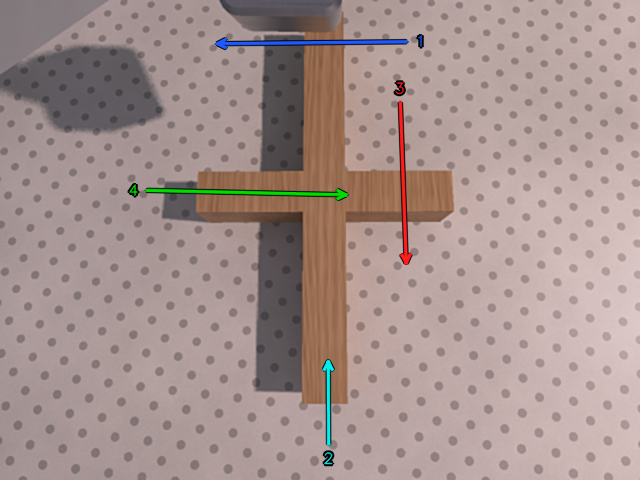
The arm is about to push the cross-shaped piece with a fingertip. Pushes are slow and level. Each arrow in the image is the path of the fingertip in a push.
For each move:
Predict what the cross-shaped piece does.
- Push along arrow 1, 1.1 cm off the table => It slides, and turns counterclockwise by about 35° (seen from above).
